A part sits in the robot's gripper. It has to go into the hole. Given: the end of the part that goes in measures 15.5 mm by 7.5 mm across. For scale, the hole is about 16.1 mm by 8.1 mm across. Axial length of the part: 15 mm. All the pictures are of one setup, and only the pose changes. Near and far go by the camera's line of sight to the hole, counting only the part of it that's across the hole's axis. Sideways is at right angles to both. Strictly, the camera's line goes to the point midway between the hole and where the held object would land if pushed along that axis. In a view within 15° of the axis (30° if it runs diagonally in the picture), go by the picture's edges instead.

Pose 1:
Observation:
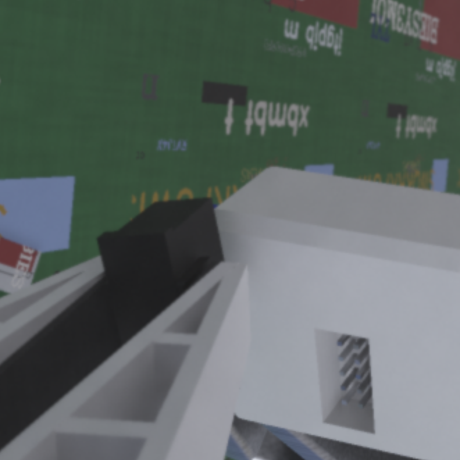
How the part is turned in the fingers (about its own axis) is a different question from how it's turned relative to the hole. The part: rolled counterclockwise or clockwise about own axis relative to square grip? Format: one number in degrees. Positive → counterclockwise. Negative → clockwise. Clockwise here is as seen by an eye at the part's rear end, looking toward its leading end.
8
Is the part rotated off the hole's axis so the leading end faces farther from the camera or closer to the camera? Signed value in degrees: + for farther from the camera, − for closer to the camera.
15
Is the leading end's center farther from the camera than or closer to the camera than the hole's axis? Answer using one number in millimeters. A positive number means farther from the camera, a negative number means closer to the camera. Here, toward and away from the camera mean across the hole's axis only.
-2.8
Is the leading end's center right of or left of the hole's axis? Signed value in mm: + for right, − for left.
-26.1
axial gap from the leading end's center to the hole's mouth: 3.7 mm

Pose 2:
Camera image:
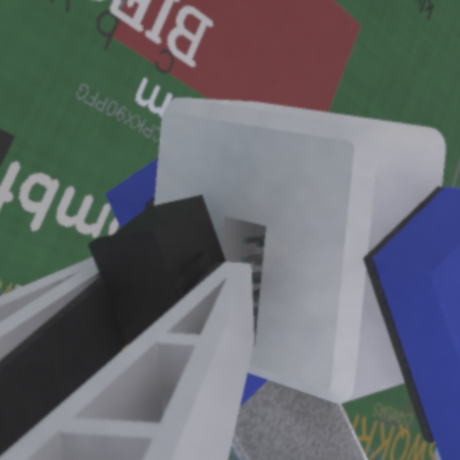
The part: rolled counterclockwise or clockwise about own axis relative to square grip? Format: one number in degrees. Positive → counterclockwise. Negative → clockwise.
16
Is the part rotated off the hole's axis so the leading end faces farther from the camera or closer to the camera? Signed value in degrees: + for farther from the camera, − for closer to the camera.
25
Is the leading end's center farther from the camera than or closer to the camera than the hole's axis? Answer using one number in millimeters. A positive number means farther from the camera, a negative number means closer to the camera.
2.0
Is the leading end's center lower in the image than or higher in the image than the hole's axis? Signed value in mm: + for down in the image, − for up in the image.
-4.1
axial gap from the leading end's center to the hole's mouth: 4.9 mm

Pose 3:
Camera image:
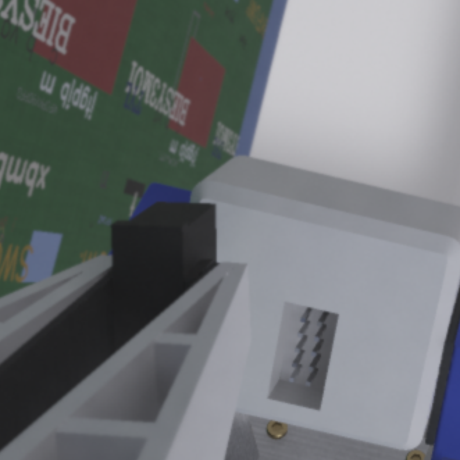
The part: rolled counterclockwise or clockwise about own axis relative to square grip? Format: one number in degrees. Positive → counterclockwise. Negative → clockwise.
0
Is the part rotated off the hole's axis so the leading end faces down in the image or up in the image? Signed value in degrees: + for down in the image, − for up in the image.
4
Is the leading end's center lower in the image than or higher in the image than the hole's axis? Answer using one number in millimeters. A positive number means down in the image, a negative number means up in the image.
-19.6
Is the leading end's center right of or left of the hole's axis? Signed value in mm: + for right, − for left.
-10.6
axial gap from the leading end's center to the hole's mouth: 11.7 mm

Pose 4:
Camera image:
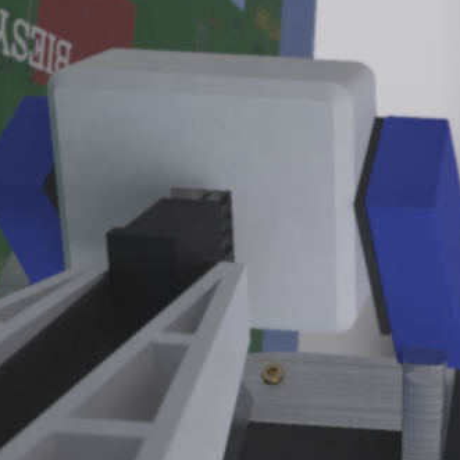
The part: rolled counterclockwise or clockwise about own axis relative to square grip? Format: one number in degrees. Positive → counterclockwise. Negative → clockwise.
0
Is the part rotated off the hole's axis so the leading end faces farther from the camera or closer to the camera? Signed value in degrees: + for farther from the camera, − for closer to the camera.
0
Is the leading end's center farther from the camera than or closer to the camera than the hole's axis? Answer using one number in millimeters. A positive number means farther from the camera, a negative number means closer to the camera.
0.0
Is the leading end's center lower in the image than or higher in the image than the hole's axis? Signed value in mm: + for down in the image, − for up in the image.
0.0
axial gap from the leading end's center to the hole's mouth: 2.9 mm

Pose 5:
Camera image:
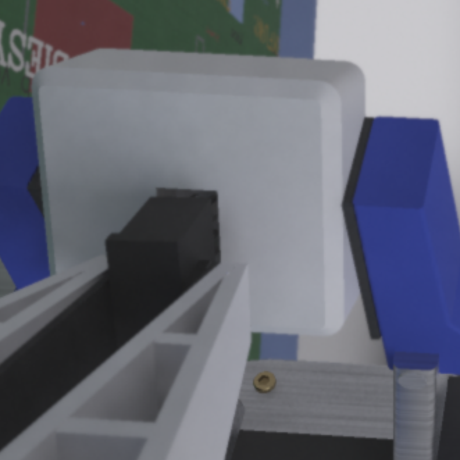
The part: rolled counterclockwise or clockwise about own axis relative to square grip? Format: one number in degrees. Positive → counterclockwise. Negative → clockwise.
0
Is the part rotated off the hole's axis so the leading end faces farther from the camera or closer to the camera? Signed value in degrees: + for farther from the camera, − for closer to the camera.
1
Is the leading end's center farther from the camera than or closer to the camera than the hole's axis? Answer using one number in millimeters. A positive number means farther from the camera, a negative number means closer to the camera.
0.0
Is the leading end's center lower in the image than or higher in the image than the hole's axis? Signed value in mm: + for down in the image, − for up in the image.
0.0
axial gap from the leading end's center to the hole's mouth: 1.3 mm

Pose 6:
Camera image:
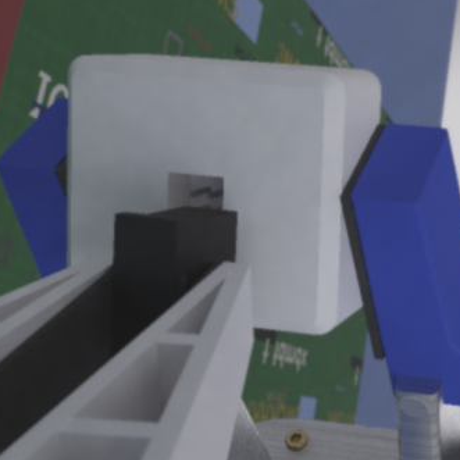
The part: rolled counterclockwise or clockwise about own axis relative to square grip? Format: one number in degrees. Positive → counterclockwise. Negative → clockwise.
-1
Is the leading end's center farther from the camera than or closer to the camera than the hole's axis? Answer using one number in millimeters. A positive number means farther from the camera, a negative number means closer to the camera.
-2.2
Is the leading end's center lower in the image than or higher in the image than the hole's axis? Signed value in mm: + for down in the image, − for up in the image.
4.9
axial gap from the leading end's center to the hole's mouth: 3.3 mm

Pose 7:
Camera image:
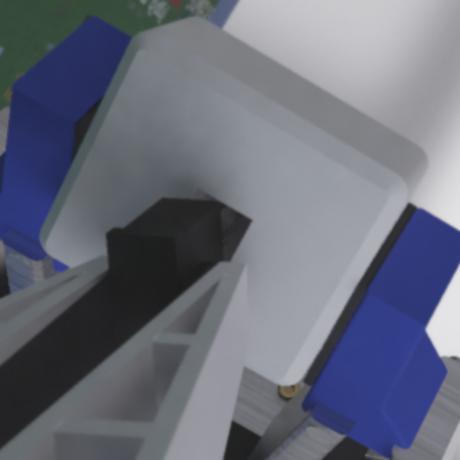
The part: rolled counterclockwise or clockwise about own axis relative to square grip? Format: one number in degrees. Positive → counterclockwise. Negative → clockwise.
0
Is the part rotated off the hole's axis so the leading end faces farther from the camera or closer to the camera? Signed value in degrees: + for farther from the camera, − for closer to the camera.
1
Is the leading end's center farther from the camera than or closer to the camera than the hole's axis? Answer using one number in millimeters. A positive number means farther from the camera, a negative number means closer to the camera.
0.0
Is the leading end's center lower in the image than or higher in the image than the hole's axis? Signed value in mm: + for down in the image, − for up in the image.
-0.2
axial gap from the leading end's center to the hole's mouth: 0.7 mm

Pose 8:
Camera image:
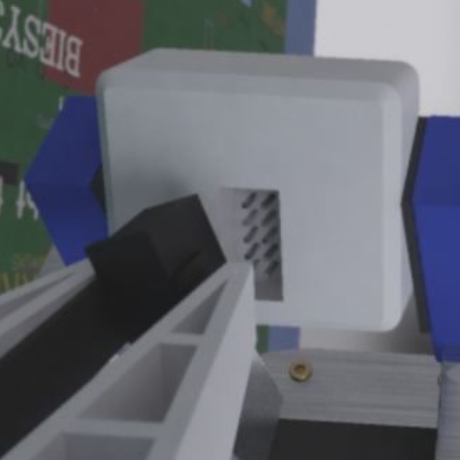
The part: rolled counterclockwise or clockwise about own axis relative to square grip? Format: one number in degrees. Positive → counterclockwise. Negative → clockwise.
20
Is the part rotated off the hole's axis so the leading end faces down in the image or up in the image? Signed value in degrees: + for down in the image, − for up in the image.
-1
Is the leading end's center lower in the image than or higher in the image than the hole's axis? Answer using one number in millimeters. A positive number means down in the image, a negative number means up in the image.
-0.2
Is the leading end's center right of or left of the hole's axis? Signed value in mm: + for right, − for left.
-6.1
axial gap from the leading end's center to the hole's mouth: 3.7 mm
